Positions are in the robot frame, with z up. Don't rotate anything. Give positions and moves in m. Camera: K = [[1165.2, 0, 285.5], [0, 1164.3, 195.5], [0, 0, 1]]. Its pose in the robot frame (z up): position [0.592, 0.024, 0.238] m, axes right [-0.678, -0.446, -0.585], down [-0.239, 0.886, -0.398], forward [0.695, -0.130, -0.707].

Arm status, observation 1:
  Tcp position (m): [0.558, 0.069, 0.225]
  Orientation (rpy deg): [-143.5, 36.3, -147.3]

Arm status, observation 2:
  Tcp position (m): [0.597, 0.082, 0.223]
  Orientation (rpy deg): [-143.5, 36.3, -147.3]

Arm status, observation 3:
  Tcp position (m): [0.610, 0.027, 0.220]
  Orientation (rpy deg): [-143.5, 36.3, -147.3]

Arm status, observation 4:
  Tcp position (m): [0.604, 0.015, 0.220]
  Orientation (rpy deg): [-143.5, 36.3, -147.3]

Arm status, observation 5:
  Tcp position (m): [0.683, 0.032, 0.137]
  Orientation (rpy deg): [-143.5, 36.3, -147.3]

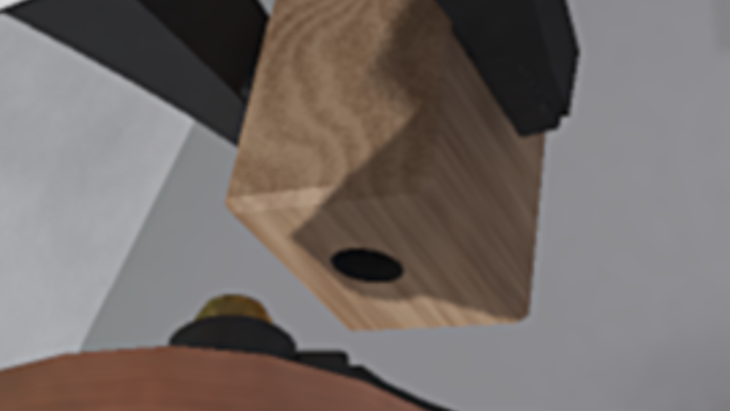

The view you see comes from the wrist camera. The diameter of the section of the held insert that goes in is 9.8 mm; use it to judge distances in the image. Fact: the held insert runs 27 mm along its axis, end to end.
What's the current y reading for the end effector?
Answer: 0.032 m
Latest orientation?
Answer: [-143.5, 36.3, -147.3]
